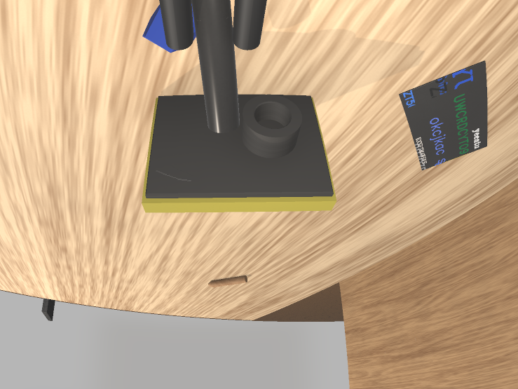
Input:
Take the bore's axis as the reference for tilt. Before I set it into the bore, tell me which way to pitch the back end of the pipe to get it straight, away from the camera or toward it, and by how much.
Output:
Toward the camera by 15°

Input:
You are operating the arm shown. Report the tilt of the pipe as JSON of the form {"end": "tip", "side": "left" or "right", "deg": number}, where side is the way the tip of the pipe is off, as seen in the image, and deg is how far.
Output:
{"end": "tip", "side": "right", "deg": 7}

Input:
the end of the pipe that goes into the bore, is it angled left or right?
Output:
right

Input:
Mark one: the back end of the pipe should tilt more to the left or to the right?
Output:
right

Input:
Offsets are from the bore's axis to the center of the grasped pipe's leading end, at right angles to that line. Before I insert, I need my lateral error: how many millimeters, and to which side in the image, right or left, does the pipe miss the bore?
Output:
19 mm, left

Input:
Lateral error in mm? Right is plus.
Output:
-19 mm

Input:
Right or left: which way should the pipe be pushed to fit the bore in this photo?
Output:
It should be pushed to the right.

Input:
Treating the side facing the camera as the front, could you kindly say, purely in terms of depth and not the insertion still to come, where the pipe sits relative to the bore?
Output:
In front of it

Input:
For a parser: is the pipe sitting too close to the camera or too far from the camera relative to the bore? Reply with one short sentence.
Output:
It is too close to the camera.
